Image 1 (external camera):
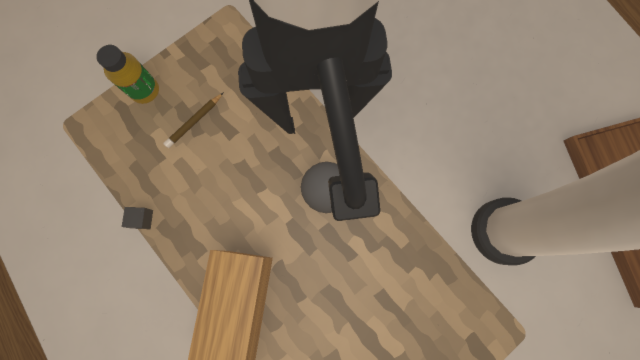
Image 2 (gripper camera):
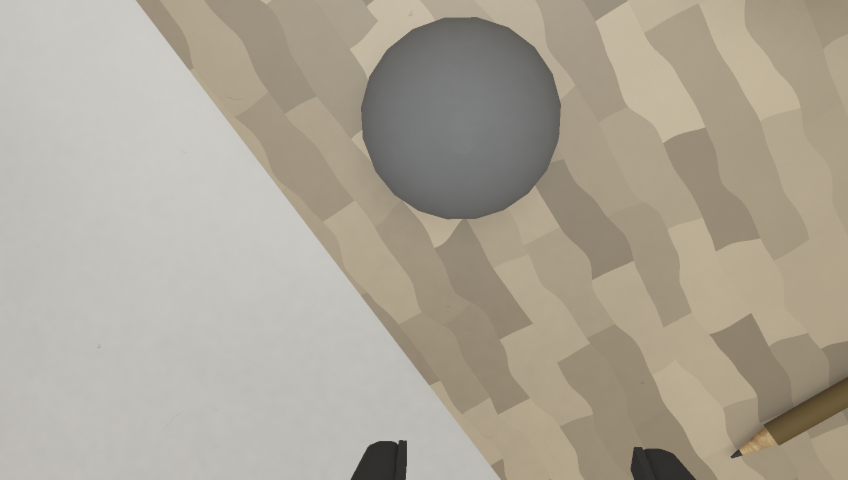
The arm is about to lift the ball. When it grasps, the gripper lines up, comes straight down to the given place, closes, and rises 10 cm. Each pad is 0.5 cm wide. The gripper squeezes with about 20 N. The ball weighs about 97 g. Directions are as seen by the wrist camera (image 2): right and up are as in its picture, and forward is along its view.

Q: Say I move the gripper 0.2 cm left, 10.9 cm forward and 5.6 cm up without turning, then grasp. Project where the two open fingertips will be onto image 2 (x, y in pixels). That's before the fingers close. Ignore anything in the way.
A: (408, 192) and (527, 194)

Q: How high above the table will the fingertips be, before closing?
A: 3.7 cm

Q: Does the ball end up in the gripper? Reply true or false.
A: false
